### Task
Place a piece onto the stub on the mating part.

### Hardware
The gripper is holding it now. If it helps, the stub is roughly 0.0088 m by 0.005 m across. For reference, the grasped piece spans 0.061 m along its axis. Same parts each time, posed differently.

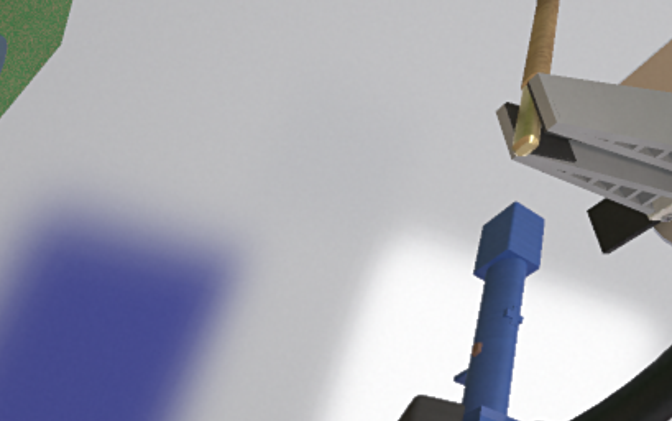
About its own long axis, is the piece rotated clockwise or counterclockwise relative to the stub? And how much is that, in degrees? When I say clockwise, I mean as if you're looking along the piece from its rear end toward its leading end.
0 deg
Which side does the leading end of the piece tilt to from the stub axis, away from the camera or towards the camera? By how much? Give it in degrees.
0 deg
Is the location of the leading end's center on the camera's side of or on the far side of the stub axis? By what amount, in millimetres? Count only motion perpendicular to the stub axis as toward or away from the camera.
0.2 mm to the camera's side
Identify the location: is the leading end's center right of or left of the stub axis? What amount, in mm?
0.2 mm right

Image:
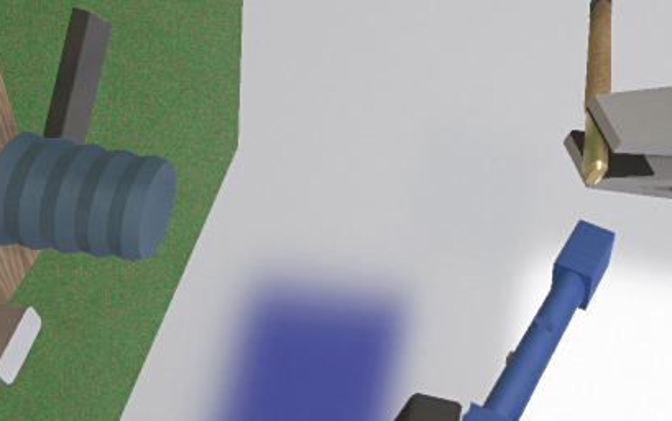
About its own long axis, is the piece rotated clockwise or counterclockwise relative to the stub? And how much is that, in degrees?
22 deg counterclockwise
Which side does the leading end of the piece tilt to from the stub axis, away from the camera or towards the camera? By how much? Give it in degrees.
3 deg away
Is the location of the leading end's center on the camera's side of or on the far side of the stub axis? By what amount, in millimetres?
1.5 mm to the far side
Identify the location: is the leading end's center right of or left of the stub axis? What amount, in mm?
0.6 mm right
